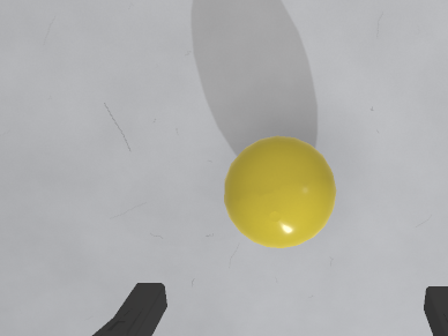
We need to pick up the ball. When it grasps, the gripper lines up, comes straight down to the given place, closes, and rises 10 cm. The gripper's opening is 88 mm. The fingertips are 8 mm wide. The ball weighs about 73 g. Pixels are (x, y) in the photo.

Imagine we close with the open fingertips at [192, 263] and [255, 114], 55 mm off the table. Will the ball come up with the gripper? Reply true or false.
false
